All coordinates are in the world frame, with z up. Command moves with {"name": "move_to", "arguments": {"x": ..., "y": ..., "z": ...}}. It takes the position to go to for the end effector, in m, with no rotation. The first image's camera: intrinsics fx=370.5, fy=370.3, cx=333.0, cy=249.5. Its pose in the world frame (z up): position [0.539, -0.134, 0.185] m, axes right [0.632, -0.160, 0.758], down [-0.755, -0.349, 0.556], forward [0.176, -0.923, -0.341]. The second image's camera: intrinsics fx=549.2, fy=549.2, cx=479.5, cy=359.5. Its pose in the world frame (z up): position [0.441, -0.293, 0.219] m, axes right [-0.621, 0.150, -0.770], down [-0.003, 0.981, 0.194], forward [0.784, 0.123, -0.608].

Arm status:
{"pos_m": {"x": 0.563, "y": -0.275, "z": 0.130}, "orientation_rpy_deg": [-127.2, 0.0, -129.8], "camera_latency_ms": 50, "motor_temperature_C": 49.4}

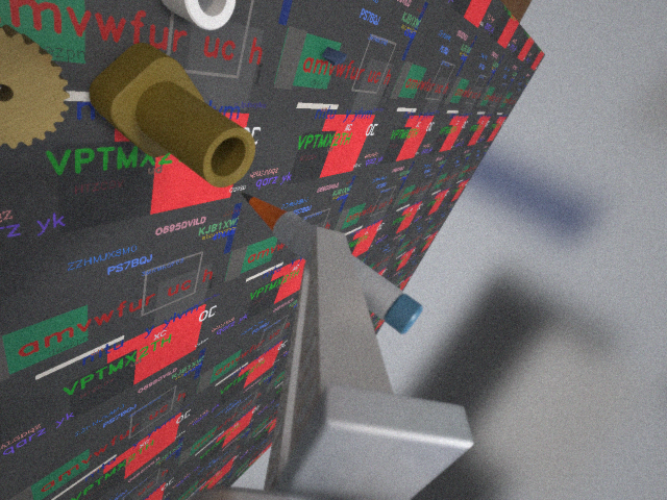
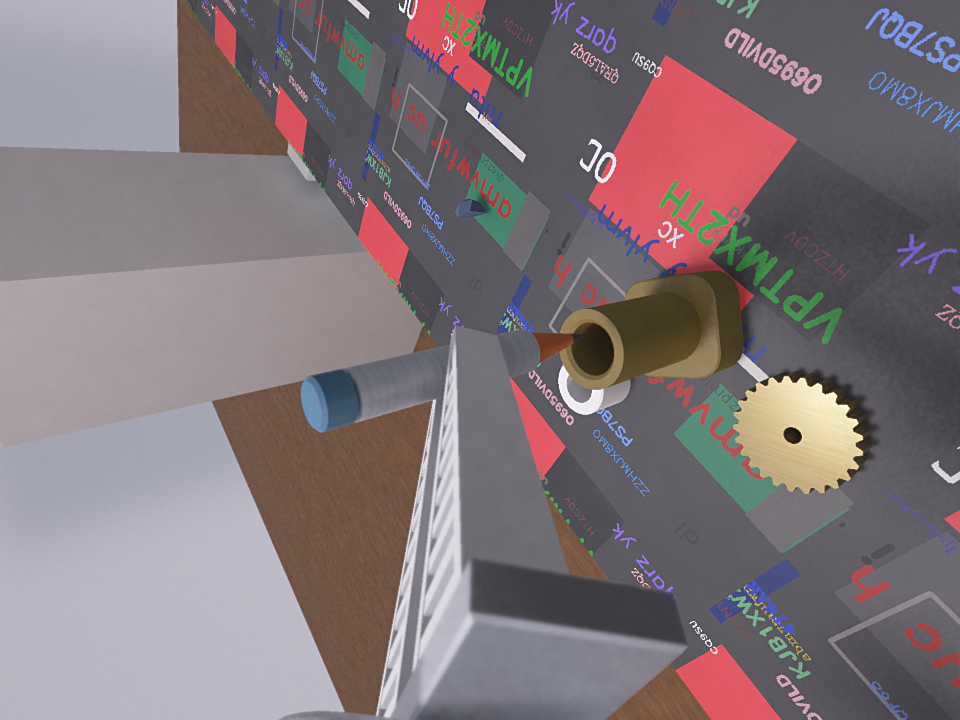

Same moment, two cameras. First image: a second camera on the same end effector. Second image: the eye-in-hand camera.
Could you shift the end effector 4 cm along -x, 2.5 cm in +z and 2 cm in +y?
{"name": "move_to", "arguments": {"x": 0.523, "y": -0.255, "z": 0.155}}
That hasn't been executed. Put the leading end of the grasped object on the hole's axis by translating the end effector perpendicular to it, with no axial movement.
{"name": "move_to", "arguments": {"x": 0.571, "y": -0.268, "z": 0.130}}
